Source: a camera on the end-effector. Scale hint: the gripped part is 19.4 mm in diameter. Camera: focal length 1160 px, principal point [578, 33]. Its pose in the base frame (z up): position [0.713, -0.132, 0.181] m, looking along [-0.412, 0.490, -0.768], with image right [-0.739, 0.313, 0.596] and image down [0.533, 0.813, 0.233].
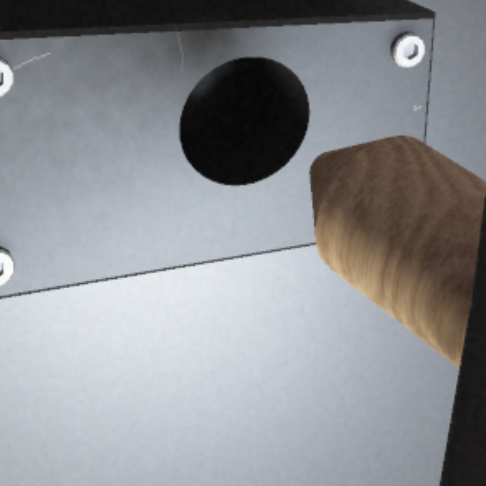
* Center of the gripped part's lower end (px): [323, 167]
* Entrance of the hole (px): [246, 121]
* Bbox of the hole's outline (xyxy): [179, 56, 309, 185]
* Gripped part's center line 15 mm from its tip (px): [396, 217]
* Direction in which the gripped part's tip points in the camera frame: [-0.73, -0.35, 0.58]
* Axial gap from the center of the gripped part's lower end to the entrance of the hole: 23 mm
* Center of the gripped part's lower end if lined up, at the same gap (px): [312, 172]
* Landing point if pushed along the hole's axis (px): [257, 117]
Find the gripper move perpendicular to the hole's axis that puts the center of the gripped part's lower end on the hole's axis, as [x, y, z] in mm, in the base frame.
[1.6, -0.3, 0.0]
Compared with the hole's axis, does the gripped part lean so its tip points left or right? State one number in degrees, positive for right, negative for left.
-11
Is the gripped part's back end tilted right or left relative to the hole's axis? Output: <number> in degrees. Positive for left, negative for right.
-11
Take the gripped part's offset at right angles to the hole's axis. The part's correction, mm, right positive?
-2 mm
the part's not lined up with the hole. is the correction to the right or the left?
to the left
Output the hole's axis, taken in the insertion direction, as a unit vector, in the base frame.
[0.00, 0.00, -1.00]
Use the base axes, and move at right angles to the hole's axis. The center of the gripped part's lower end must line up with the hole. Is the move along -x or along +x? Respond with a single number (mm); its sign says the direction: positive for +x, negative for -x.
2
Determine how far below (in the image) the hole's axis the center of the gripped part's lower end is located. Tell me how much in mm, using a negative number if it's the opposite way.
0
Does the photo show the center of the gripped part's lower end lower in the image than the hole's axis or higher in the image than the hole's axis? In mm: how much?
0 mm
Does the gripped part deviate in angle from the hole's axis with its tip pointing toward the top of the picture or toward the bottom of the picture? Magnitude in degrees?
10 degrees up
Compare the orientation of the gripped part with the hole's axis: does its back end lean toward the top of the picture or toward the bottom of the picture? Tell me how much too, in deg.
10 degrees down
